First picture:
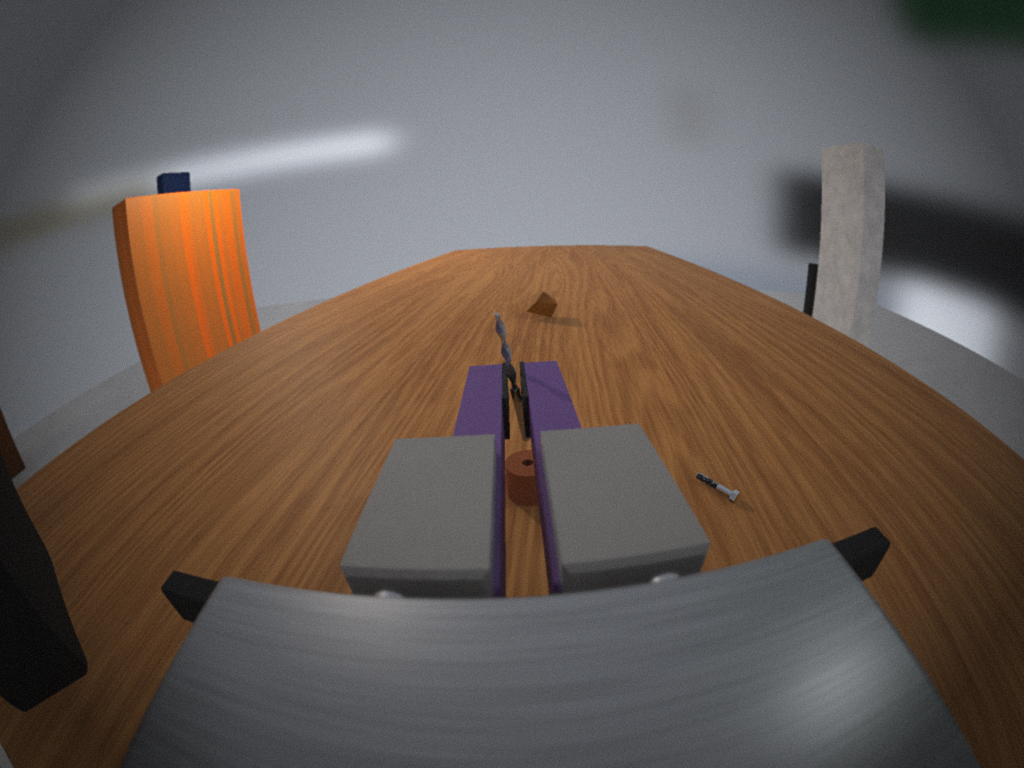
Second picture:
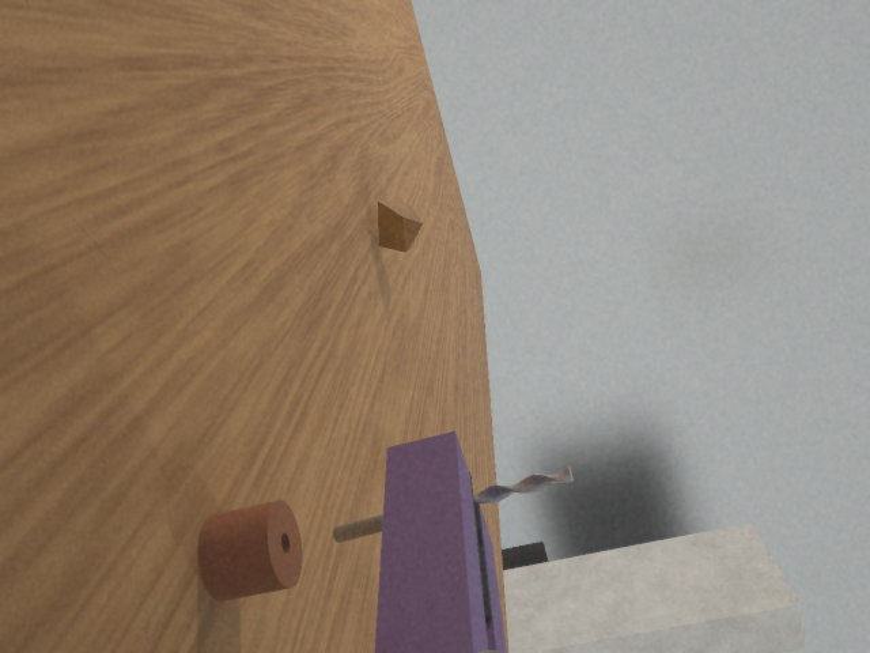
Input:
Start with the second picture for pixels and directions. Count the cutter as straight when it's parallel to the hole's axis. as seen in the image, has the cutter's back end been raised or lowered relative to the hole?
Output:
it's been raised.
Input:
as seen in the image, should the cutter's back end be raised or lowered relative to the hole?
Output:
it should be lowered.
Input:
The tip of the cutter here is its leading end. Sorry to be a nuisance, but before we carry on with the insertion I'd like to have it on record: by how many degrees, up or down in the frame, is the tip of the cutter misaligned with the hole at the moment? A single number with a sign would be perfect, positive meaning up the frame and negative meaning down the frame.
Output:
-3°
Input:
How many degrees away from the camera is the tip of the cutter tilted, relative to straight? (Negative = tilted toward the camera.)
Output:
10°
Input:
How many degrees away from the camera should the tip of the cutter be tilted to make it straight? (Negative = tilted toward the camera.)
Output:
-10°
